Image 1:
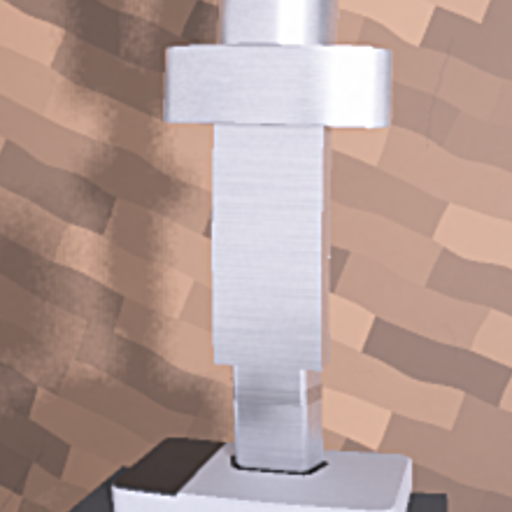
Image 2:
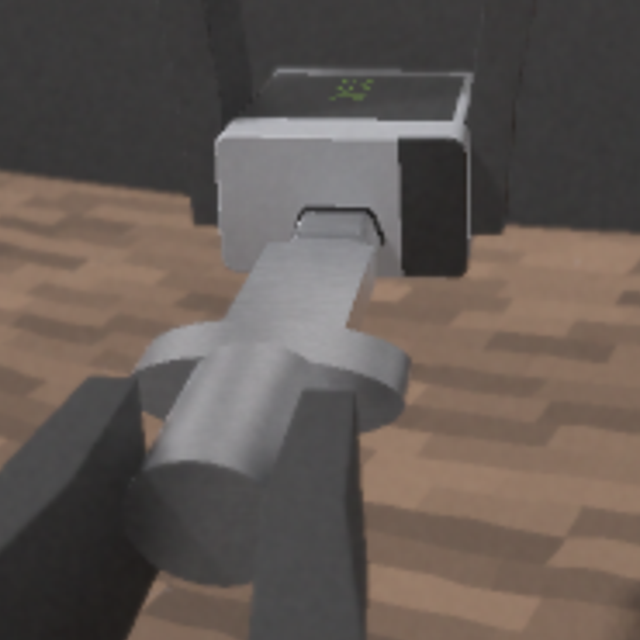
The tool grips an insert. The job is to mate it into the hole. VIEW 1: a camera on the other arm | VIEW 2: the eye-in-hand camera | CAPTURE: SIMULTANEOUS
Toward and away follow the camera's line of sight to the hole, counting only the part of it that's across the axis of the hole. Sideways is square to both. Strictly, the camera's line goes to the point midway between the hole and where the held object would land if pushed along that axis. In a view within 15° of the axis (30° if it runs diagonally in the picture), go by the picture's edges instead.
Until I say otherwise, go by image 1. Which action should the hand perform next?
It's lined up and straight, so push it straight in.
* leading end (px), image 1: (275,463)
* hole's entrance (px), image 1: (275,464)
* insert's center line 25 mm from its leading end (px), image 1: (271,297)
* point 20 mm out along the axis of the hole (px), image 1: (271,332)
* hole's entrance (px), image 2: (337,226)
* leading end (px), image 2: (337,227)
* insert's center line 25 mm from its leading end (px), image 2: (310,287)
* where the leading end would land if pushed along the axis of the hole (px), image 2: (337,226)
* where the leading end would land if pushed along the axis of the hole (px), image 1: (275,464)
